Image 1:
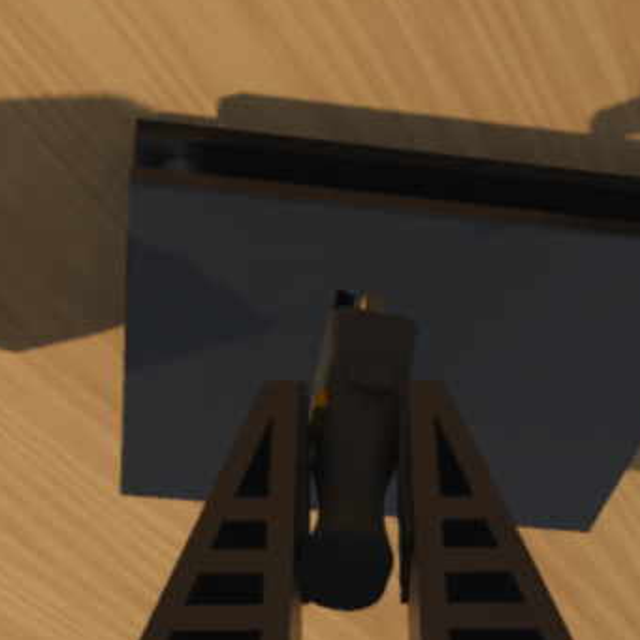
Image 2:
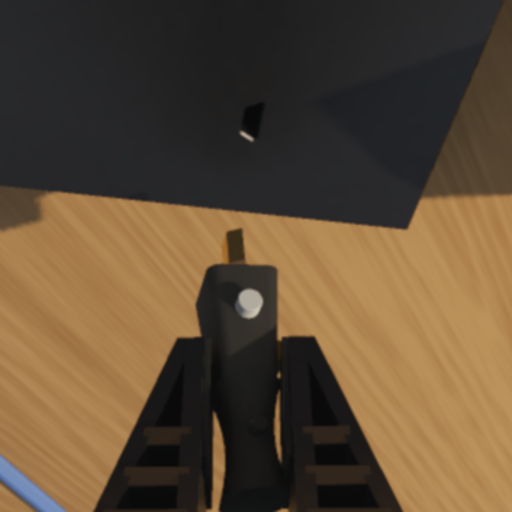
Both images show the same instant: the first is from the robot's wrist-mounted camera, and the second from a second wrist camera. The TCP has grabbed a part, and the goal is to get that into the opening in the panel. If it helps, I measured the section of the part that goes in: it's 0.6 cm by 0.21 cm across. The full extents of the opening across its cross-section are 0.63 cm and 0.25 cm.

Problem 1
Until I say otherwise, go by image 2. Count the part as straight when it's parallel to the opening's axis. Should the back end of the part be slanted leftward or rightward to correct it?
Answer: It should be slanted leftward.
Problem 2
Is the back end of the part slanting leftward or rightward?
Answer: It slants rightward.
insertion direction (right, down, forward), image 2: [0.00, -0.83, 0.56]
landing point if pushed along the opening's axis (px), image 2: (231, 185)
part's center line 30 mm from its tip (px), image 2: (249, 443)
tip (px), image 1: (369, 310)
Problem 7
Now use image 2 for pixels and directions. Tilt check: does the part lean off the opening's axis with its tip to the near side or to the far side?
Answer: near side
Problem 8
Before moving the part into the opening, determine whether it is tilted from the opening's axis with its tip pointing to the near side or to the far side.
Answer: near side
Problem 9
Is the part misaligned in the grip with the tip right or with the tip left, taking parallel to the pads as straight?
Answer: left
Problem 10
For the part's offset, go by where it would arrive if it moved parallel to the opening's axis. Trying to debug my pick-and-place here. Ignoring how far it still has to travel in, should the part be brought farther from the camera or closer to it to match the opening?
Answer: Closer
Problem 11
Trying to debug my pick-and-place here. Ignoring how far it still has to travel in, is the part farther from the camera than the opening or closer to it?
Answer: Farther
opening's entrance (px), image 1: (344, 308)
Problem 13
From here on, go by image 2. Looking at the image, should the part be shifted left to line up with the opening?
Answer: No
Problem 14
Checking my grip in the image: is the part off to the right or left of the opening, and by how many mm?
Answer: Left, 3 mm
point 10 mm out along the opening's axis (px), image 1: (344, 373)
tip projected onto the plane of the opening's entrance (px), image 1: (368, 242)
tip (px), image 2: (231, 239)
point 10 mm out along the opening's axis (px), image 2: (252, 174)
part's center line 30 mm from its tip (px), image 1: (350, 508)
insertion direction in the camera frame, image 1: [0.00, -0.83, 0.56]
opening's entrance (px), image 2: (251, 121)
